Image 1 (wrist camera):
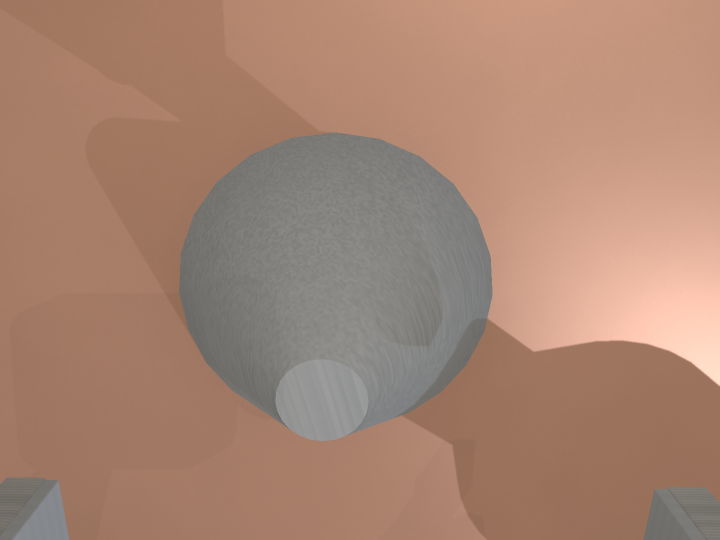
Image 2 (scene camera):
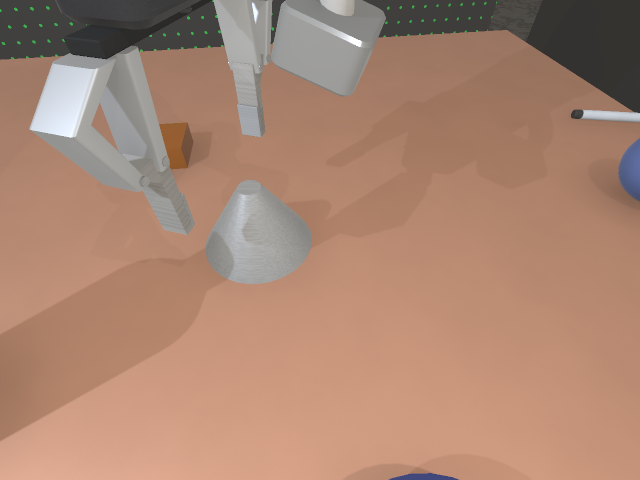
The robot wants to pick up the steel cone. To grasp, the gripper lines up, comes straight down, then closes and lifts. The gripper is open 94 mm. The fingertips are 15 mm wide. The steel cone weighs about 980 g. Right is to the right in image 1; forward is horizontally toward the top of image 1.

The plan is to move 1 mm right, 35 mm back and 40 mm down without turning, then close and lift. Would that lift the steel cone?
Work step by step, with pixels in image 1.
Open fingertips: [174, 514] and [549, 519]
Their height above the table: 28 mm
Way in: clear.
Between the pads: nothing. They close 17 mm to the side of it.
Answer: No
